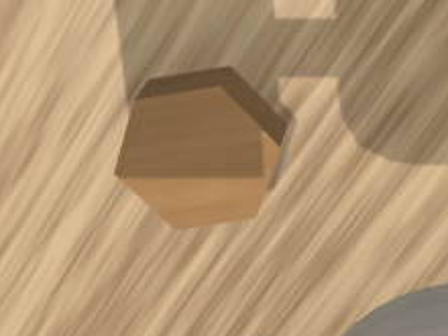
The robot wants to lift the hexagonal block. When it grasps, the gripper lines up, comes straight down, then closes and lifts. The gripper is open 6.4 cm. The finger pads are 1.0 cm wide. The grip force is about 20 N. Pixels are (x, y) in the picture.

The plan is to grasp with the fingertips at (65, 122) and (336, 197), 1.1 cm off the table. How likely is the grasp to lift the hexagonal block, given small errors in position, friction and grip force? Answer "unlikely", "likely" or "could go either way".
could go either way
